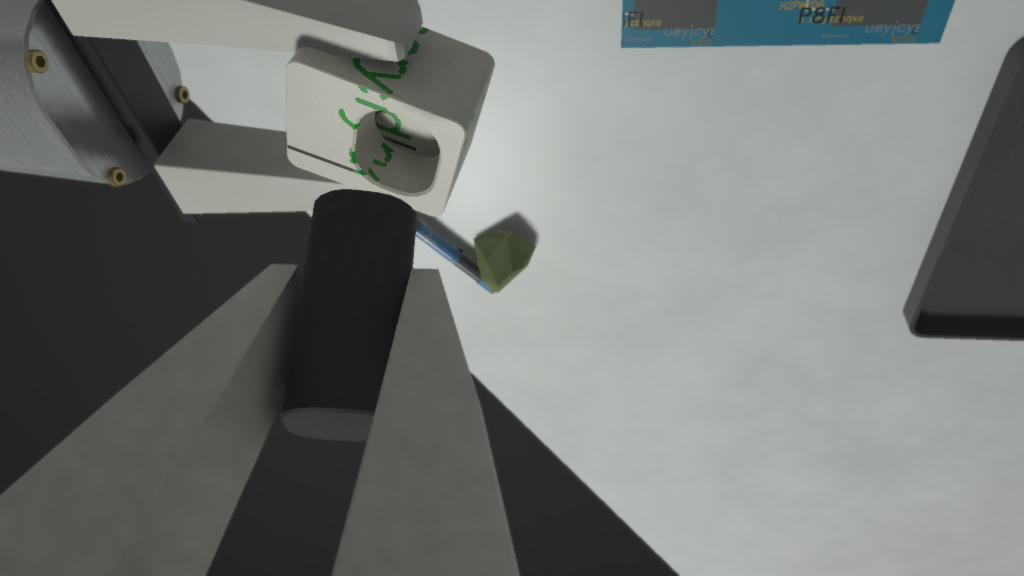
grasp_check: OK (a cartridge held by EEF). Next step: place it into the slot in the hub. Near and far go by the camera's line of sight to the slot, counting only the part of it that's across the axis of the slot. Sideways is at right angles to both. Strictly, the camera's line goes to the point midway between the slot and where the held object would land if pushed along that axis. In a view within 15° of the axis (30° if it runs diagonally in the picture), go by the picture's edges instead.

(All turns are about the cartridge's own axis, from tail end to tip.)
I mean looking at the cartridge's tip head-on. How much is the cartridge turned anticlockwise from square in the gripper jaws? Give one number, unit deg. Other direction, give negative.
10
